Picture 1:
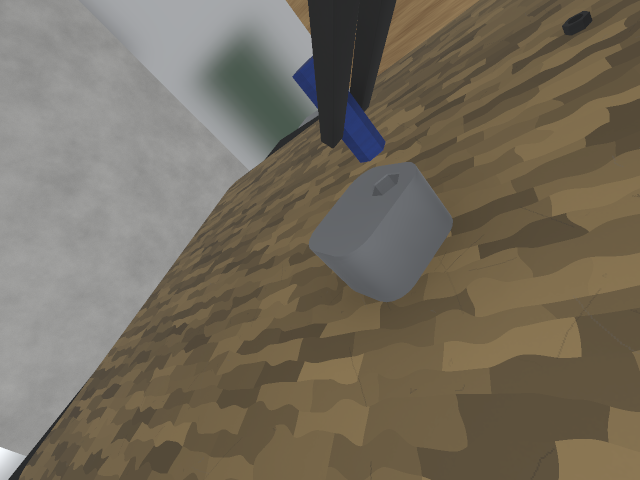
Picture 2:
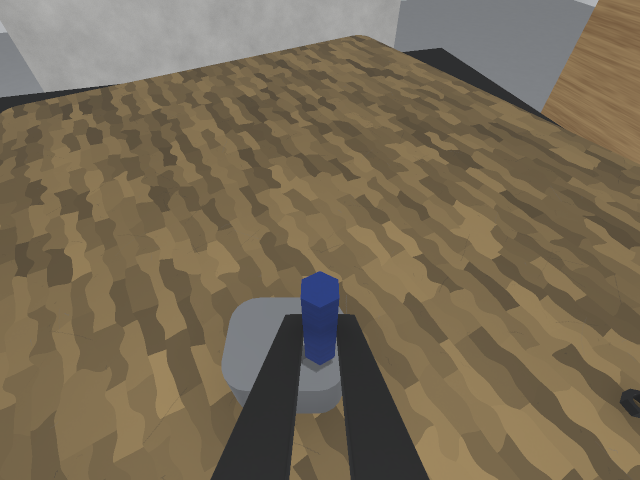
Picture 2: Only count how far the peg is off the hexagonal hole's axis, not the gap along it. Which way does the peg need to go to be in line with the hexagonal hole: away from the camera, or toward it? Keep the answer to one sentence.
It needs to go away from the camera.
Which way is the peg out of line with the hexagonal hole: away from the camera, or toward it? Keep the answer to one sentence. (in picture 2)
It is out of line toward the camera.
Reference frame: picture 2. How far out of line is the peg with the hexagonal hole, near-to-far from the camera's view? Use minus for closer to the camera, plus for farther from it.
-4 mm
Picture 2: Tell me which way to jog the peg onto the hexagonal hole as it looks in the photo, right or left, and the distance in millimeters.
Left, 1 millimeter
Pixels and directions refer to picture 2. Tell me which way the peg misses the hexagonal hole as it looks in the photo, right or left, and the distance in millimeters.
Right, 1 millimeter
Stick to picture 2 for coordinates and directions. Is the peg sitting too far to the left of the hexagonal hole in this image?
No
